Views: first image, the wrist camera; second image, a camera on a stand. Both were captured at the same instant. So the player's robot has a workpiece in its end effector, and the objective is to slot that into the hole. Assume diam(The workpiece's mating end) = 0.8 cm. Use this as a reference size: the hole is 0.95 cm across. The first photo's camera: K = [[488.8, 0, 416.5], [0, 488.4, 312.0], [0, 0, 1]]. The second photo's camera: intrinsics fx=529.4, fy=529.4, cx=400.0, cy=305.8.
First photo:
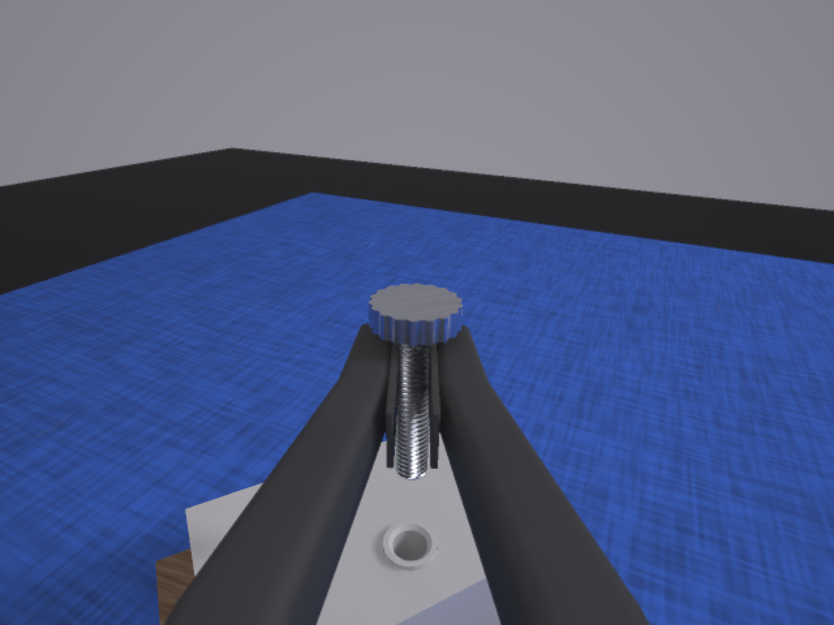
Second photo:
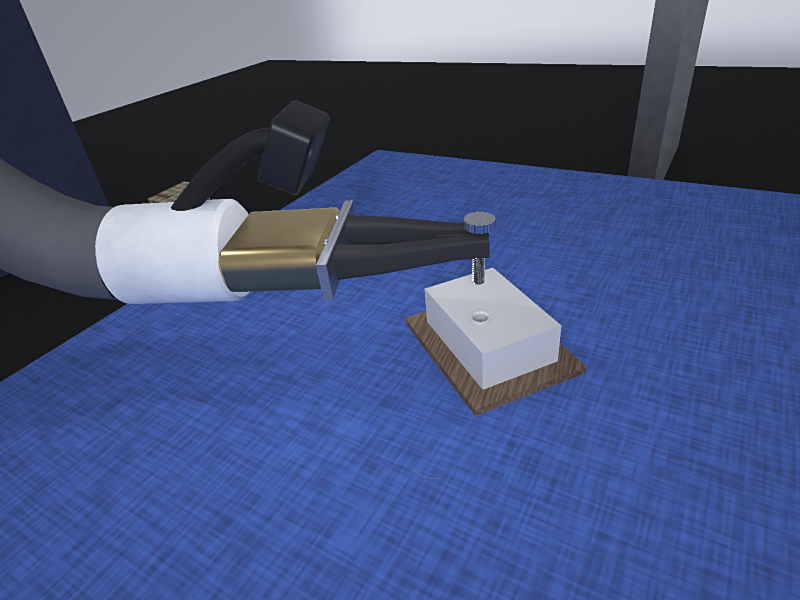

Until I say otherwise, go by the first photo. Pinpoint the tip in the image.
[411, 468]
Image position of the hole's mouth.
[410, 542]
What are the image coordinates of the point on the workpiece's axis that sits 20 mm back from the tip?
[413, 400]
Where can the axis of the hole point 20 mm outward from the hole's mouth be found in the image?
[411, 487]
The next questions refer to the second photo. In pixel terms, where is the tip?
[478, 281]
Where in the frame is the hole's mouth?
[480, 316]
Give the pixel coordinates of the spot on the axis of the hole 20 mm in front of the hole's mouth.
[480, 291]
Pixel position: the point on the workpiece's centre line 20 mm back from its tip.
[478, 254]
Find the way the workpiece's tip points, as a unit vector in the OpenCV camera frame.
[0.07, 0.81, 0.58]
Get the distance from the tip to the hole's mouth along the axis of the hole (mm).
28 mm
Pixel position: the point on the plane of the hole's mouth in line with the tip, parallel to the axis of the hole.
[478, 316]
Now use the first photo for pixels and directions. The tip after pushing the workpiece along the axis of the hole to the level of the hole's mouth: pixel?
[409, 546]
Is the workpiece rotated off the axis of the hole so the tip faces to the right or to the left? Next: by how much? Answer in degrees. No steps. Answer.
0°
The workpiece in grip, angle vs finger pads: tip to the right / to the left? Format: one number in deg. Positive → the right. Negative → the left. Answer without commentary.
0
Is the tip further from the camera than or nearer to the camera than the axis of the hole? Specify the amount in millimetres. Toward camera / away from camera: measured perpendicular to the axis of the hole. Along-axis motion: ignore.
nearer, 1 mm
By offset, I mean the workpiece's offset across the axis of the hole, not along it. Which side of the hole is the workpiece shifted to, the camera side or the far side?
The camera side, 1 mm.
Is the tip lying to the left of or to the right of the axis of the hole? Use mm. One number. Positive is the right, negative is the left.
0
